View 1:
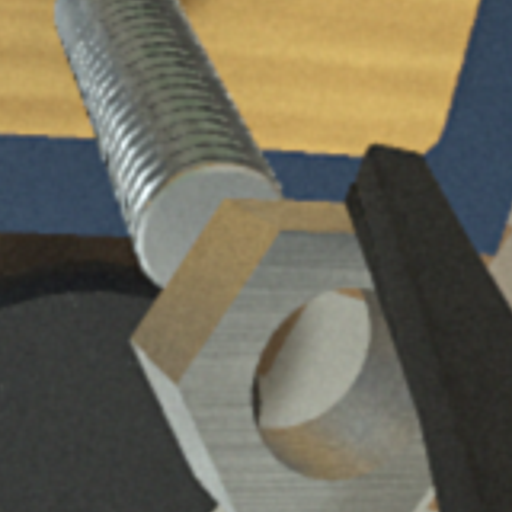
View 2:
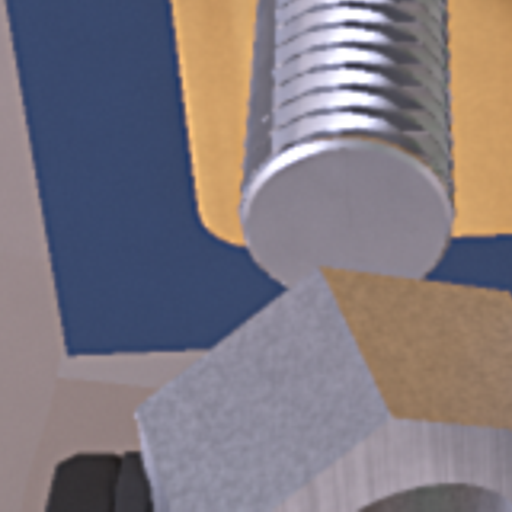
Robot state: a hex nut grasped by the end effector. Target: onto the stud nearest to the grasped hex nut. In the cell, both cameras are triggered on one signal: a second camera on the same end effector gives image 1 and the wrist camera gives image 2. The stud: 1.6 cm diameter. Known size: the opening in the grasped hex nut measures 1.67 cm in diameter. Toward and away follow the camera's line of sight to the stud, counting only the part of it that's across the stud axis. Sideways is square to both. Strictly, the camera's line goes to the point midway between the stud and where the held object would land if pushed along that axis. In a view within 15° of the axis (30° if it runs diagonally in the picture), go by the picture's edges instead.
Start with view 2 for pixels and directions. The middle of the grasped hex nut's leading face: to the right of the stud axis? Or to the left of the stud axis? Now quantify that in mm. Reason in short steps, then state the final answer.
Leading end at (332, 424), stud at (347, 226)
Gap along the axis ≈ 16.0 mm
Pushed straight on, it lands at (337, 258)
Its miss has a component of 9.2 px to the left
Scale that way ≈ 13.81 px/mm
Offset = 9.2 / 13.81 = 0.7 mm
Final answer: Left, 0.7 mm
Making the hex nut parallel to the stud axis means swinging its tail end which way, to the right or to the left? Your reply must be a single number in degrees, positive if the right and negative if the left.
-20
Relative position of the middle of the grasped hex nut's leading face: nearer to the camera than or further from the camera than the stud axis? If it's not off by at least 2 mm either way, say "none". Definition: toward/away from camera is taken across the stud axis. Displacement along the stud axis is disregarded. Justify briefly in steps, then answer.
View 2: leading end at (332, 424), stud at (347, 226)
View 1: leading end at (285, 340), stud at (214, 235)
Let g be the gap along the axis, d the offset away from view 2's camera, and s the offset to the right in view 2
s ≈ -0.7 mm
In view 2 it looks 12.9 mm out along the axis: 0.66 g + 0.75 d = 12.9
In view 1 it looks 2.1 mm across the axis (right is positive): 0.81 d + 0.59 s = 2.1
Solving: g = 16.0 mm, d = 3.1 mm
Final answer: Further
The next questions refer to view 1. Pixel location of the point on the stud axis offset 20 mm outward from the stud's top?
(267, 357)
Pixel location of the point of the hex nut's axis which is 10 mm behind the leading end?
(329, 373)
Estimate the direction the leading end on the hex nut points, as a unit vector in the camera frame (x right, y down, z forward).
[-0.20, -0.29, 0.93]
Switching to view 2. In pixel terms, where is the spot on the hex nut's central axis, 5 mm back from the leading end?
(357, 480)
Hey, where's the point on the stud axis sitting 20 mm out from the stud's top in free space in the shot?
(342, 436)
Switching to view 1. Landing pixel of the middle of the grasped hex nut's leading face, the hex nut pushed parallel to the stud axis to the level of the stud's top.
(242, 244)
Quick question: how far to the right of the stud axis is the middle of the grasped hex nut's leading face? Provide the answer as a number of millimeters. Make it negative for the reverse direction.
2.1
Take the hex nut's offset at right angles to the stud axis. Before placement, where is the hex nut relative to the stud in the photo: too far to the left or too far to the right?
It's too far to the right.
